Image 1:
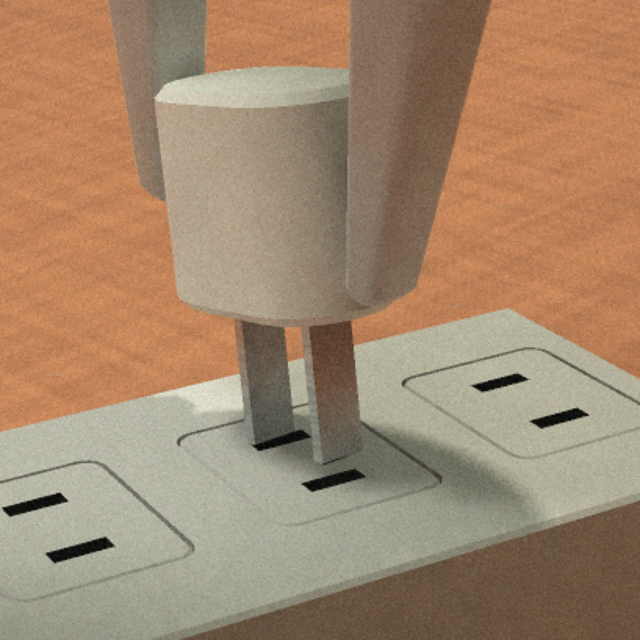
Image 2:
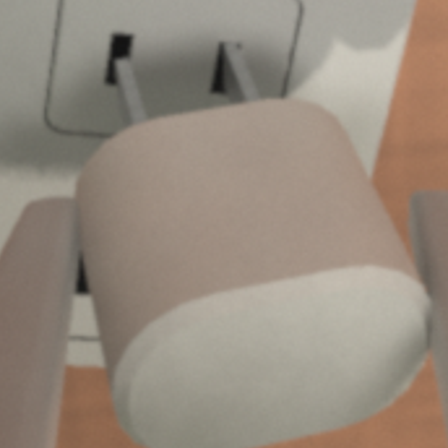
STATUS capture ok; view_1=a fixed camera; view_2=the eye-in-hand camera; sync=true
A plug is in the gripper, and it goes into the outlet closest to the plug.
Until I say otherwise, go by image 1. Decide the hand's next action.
Swing the plug's tail end 5° right and 8° towards the camera, pivoting on its tip. Roll it 10° clockwise, as seen from its tail end. Then slide it straight in.
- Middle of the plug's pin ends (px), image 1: [304, 448]
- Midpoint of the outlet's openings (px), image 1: [306, 459]
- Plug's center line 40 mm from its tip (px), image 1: [270, 116]
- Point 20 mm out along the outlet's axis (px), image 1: [304, 304]
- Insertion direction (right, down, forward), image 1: [0.03, 0.90, 0.43]
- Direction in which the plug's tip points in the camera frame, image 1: [0.11, 0.95, 0.29]
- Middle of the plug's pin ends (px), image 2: [176, 70]
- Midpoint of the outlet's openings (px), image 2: [172, 64]
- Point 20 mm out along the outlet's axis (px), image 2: [181, 178]
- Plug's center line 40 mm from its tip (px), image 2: [268, 337]
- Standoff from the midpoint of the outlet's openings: 1 mm
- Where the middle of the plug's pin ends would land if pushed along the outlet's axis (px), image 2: [175, 64]
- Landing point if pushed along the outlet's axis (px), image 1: [304, 458]
